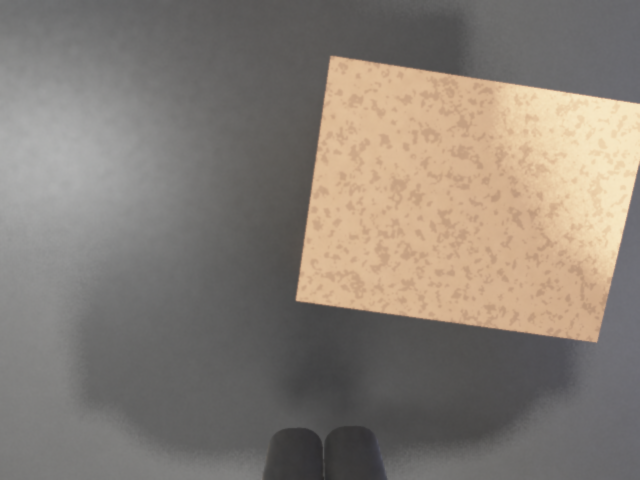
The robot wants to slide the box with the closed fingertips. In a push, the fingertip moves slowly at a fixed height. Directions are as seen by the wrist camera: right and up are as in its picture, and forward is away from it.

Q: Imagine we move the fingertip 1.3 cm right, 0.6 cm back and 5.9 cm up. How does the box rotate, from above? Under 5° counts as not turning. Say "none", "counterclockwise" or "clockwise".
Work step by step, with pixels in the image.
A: The push goes from (323, 443) to (380, 200).
In the image, it goes mostly up.
The center of mass is at (449, 204).
The push's line passes left of the center of mass.
Pushing up, left of the center of mass, turns it clockwise.
Answer: clockwise
